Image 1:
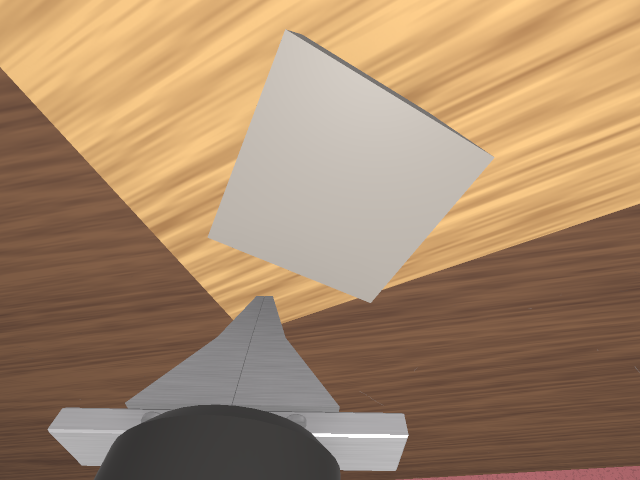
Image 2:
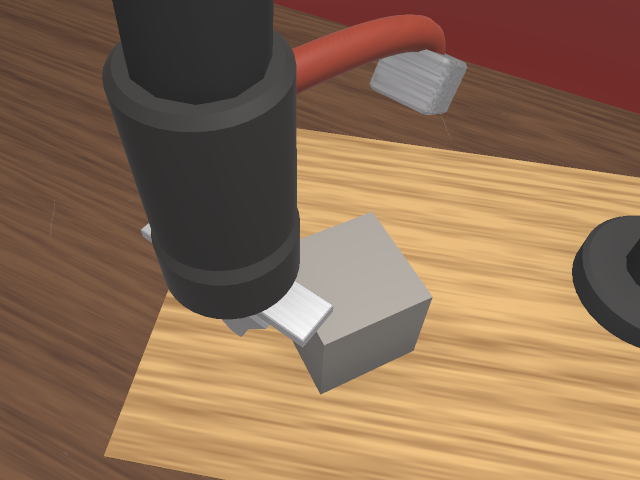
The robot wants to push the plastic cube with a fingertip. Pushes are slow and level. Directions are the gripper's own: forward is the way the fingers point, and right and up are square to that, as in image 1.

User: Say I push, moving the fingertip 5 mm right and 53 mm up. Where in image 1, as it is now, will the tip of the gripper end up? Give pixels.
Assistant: (267, 184)

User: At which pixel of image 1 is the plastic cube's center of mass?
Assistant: (335, 165)

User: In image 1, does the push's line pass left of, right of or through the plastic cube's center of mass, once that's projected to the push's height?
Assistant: Left of it

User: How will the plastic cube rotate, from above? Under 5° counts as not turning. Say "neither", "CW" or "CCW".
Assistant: CW

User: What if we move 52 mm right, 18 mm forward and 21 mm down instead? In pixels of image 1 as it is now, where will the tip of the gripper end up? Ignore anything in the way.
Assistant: (379, 308)

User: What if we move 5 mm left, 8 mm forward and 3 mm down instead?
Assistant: (258, 296)
